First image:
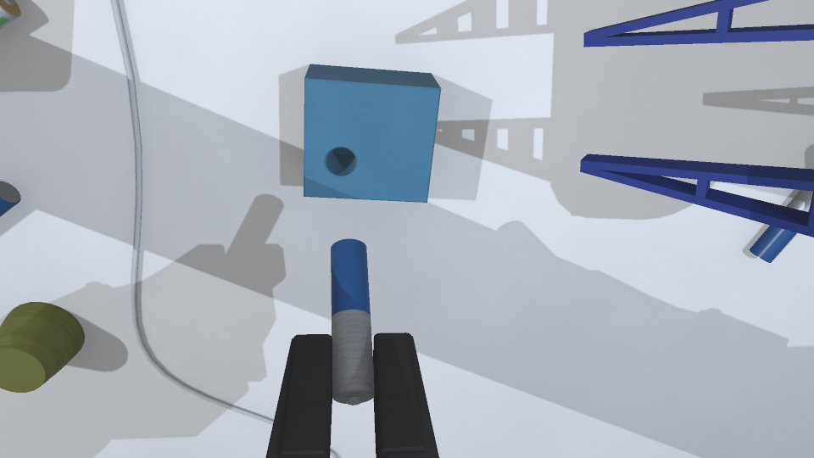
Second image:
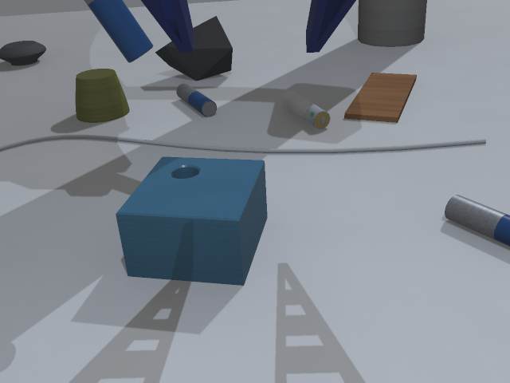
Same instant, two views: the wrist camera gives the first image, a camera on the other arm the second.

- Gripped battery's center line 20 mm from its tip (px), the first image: (350, 309)

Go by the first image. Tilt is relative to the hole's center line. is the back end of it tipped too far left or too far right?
right
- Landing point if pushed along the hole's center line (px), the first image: (349, 186)
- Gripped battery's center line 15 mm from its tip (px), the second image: (114, 16)

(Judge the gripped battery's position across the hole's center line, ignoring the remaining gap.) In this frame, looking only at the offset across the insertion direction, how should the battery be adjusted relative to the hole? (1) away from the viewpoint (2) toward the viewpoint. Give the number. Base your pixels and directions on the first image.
2

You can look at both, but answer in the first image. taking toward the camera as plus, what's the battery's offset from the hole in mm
-9 mm

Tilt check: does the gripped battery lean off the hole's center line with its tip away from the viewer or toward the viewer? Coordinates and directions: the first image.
Toward

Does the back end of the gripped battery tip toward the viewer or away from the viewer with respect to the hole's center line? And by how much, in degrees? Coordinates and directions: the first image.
Away, 29°
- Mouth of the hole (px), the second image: (184, 171)
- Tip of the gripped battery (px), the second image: (141, 54)
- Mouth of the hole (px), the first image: (341, 162)
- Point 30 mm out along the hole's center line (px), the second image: (175, 96)
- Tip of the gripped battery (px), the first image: (348, 247)
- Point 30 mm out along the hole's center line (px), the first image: (339, 196)
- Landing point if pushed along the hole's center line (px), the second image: (159, 174)

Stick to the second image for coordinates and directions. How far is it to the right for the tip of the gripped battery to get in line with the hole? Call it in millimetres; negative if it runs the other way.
10

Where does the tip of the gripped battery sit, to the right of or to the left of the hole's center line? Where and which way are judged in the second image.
Left
